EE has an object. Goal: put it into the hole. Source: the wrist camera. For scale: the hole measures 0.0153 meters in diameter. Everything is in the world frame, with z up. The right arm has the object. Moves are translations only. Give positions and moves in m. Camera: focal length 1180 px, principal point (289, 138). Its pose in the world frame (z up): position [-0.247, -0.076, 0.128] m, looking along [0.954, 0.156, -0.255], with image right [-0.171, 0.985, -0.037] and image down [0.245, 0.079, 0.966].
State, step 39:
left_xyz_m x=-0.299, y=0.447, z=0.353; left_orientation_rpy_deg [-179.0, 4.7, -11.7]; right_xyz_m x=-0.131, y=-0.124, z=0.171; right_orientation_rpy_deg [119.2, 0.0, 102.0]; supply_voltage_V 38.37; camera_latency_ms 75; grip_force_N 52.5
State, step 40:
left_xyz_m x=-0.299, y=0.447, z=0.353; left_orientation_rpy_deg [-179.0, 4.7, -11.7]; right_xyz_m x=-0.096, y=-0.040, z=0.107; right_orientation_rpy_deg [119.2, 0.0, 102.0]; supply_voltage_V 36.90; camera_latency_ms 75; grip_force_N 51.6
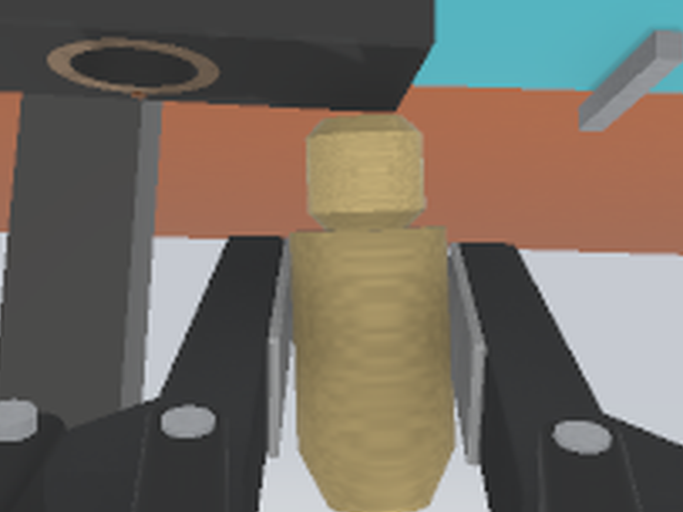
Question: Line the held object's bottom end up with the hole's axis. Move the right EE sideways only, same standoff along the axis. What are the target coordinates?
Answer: x=-0.101, y=-0.069, z=0.107
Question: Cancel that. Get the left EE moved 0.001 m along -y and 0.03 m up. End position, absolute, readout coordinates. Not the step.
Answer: x=-0.299, y=0.446, z=0.383
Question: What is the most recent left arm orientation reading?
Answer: [-179.0, 4.7, -11.7]
